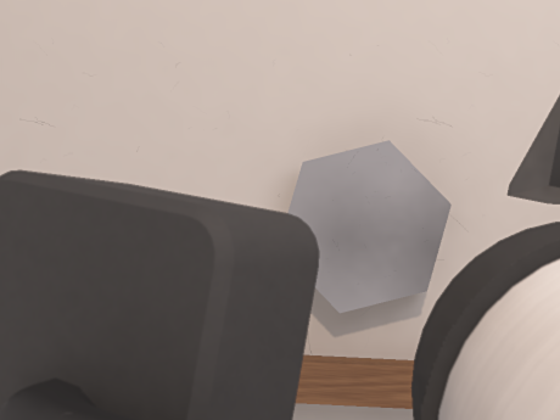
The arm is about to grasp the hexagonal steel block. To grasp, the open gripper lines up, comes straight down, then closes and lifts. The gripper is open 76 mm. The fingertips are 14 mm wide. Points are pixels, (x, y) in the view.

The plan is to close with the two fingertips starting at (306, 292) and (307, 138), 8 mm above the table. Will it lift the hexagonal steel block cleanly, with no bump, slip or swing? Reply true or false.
false
